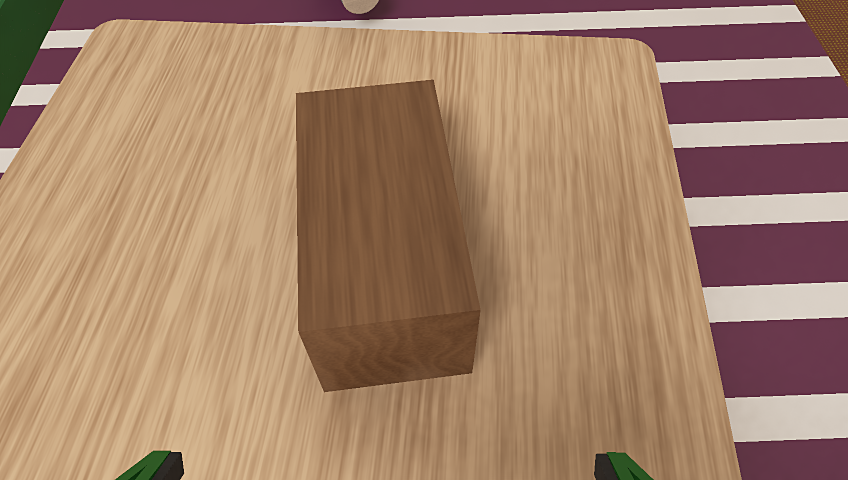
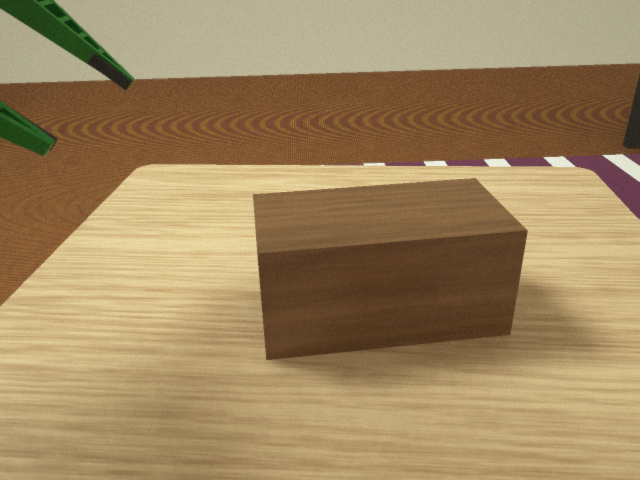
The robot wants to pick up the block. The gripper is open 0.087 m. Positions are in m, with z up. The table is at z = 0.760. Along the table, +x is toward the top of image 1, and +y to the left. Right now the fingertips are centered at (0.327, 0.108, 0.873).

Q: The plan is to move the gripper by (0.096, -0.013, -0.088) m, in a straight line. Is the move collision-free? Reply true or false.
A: false
